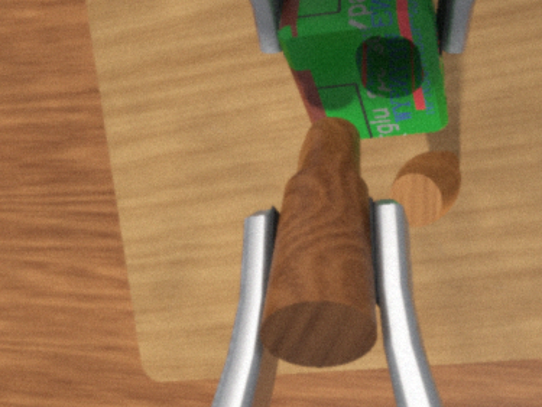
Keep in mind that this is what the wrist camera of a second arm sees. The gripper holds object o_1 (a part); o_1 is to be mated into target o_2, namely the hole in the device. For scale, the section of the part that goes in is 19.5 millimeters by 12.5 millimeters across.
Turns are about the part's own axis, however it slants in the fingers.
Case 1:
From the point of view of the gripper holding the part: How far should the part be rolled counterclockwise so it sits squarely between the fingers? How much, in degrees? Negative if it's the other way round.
28
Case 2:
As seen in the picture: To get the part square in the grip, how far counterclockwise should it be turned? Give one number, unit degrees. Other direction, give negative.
28
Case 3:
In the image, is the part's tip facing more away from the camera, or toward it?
Away
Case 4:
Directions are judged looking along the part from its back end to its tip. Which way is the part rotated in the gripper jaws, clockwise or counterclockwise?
Clockwise
